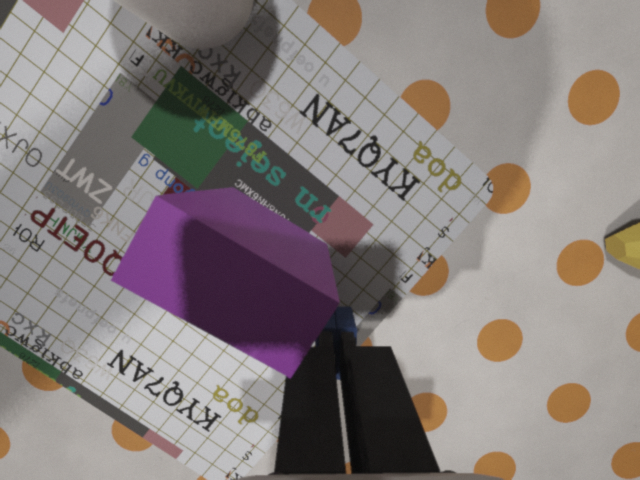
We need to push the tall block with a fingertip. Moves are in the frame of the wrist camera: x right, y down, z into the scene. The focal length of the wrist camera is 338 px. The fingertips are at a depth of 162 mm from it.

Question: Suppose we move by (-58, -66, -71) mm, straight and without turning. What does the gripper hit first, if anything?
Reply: The tall block

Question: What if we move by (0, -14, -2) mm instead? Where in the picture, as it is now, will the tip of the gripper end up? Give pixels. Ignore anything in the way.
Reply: (333, 301)

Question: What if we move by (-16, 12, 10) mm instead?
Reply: (301, 348)

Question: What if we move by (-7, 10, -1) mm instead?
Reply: (318, 352)

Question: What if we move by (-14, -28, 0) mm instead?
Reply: (303, 272)

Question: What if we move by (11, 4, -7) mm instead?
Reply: (356, 344)
